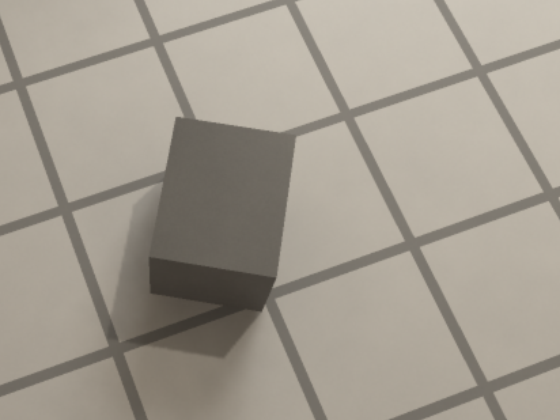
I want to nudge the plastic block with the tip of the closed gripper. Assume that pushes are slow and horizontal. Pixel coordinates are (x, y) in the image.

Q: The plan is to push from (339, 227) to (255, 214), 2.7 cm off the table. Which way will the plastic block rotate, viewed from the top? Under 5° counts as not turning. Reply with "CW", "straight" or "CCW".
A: straight
